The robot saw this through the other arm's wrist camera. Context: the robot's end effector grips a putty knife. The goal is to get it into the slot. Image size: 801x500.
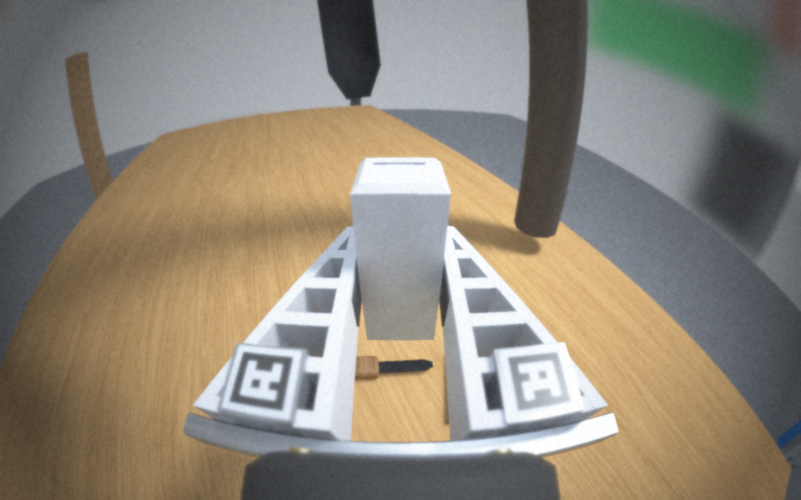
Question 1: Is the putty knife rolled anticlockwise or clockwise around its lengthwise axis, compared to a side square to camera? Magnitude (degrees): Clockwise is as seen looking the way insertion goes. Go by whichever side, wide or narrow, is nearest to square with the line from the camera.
Clockwise, 8°

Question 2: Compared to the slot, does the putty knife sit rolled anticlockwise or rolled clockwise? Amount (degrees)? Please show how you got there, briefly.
Across its tip, its midline runs from [346, 99] to [370, 96]
Matched to the slot, that would run from [346, 99] to [370, 96]
So it's rolled about 0°
So: 0°

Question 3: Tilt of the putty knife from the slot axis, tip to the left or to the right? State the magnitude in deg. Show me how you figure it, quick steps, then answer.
Tip at [358, 98]
20 mm back along its center line: [348, 24]
If it were straight, that would be at [356, 23]
The difference has a component of 8.0 px to the left
At about 4.1 px/mm, that's 8.0 / 4.1 = 2.0 mm
Its rear end leans asin(2.0 / 20) = 6° that way, so its tip points to the right
So: Right, 6°

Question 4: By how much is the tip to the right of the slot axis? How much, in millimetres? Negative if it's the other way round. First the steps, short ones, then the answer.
Tip at [358, 98], slot at [398, 162]
Gap along the axis ≈ 18.6 mm
Pushed straight in, it lands at [362, 163]
Its miss has a component of 36.3 px to the left
Scale that way ≈ 3.58 px/mm
Offset = 36.3 / 3.58 = 10.1 mm
So: -10.1
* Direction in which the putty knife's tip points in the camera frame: [0.10, 0.79, 0.61]
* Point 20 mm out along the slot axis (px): [398, 91]
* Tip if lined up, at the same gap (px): [398, 96]
